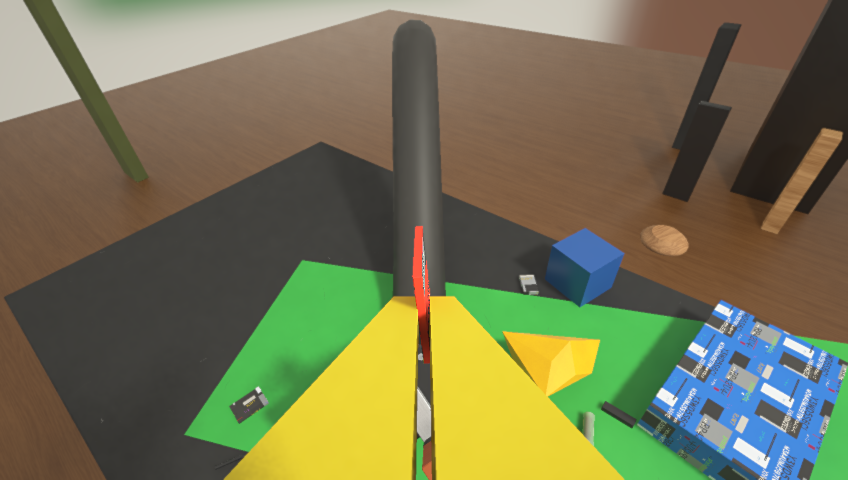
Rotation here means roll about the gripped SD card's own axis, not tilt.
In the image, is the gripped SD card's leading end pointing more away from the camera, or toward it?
Away
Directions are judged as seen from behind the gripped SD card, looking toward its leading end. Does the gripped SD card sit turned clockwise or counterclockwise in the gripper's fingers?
Counterclockwise
